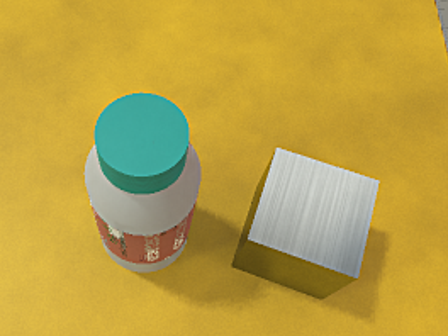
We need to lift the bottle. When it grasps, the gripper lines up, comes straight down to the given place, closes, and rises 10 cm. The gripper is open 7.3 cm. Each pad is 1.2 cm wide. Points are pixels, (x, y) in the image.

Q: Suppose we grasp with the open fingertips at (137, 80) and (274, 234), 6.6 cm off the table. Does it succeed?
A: No
